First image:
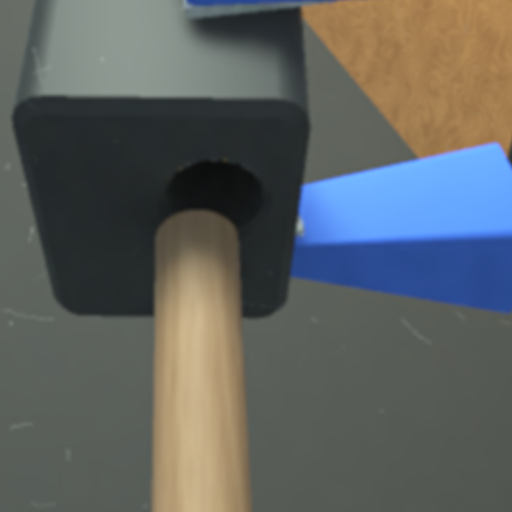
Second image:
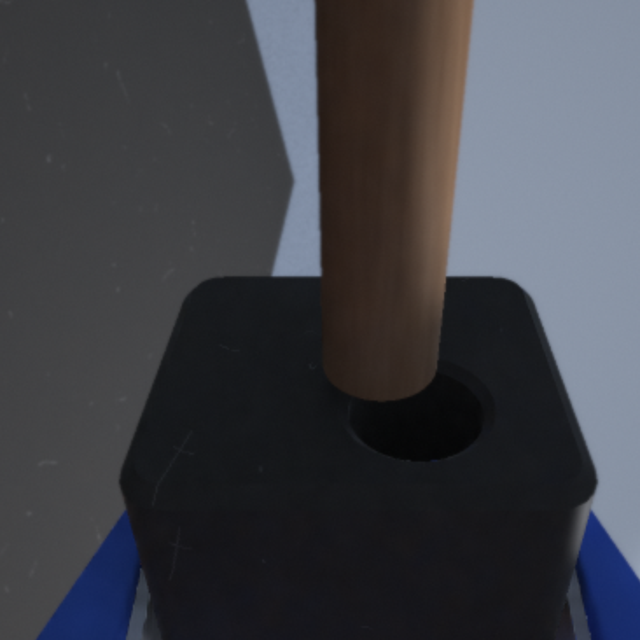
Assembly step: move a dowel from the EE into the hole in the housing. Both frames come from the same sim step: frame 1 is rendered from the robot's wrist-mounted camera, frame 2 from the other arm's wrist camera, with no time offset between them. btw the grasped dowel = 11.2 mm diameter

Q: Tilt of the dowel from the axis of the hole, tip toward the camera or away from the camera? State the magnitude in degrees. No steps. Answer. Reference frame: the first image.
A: away, 1°
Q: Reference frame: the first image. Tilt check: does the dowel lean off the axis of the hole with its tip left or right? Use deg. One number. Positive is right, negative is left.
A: -2
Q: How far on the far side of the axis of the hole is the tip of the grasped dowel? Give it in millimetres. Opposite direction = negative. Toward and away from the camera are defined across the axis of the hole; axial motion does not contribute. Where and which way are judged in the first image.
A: +3.6
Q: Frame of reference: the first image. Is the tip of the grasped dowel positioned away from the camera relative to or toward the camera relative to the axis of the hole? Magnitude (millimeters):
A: away, 3.6 mm
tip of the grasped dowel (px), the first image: (196, 239)
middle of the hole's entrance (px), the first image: (214, 203)
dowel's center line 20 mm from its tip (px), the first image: (199, 360)
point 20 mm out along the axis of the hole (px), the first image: (213, 322)
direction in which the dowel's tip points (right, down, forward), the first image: [-0.02, -0.85, 0.53]
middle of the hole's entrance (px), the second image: (416, 403)
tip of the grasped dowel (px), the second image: (379, 361)
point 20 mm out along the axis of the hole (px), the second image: (427, 220)
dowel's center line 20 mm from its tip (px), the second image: (387, 173)
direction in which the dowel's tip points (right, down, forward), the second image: [-0.01, 0.81, 0.59]
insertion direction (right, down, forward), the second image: [0.00, 0.83, 0.56]
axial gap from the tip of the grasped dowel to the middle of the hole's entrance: 3.4 mm
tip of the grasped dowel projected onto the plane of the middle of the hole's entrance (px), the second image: (379, 388)
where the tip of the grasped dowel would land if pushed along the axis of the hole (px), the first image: (197, 221)
